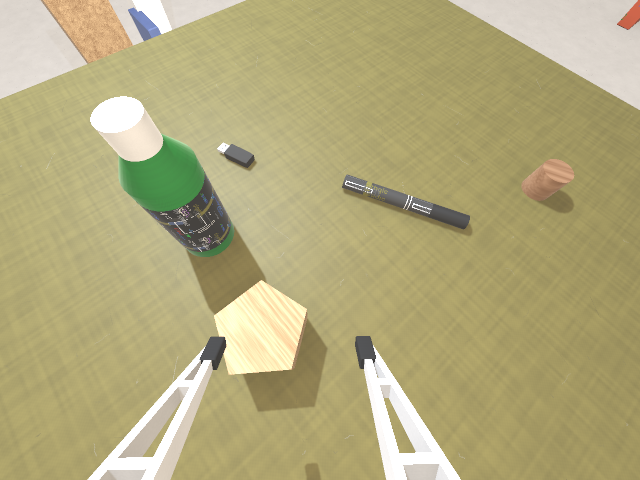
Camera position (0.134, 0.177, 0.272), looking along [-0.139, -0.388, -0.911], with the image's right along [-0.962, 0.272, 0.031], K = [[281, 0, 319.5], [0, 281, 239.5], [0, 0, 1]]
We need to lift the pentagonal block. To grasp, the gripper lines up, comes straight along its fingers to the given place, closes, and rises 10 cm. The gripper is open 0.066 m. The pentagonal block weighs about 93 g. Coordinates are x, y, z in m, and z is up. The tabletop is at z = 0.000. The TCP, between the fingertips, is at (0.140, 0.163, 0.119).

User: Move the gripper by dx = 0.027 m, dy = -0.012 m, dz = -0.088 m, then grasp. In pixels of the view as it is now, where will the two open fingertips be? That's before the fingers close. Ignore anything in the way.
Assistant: (219, 345) and (302, 344)

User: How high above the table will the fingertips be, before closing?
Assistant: 0.031 m

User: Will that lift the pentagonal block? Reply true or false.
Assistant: true
